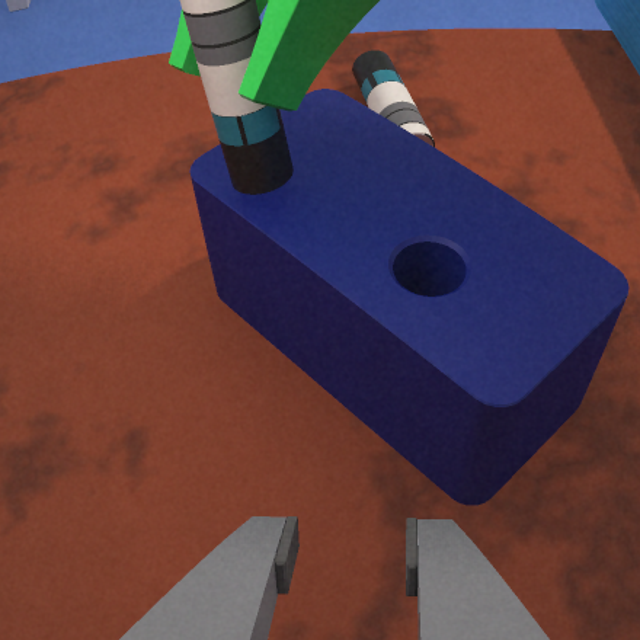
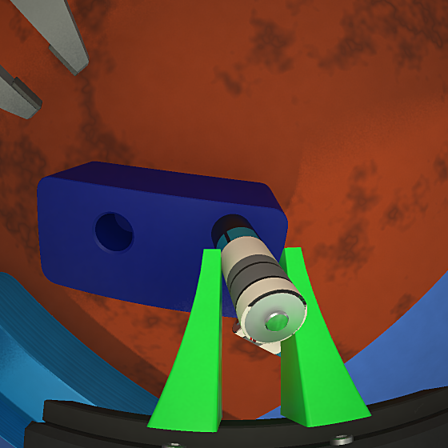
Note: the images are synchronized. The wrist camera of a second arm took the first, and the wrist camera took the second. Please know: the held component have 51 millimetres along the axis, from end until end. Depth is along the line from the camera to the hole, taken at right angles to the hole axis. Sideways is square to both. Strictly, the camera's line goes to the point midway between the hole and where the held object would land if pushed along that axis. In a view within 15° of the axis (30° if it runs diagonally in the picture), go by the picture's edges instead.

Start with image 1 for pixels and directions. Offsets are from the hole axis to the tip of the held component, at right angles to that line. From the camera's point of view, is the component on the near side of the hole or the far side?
The far side.

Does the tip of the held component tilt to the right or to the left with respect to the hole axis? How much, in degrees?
right, 7°

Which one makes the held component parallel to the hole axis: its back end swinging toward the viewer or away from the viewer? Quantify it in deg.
toward, 7°

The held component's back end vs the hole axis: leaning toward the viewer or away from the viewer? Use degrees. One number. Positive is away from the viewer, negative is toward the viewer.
7
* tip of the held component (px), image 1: [262, 176]
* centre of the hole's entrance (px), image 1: [430, 265]
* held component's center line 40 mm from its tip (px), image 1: [222, 19]
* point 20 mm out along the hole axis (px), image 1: [437, 195]
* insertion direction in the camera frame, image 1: [-0.04, 0.48, 0.87]
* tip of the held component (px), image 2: [231, 233]
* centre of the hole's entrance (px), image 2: [112, 233]
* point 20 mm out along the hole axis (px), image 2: [91, 255]
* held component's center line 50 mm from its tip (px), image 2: [275, 319]
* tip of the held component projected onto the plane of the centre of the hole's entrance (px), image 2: [231, 230]
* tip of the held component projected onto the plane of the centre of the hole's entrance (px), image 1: [263, 184]
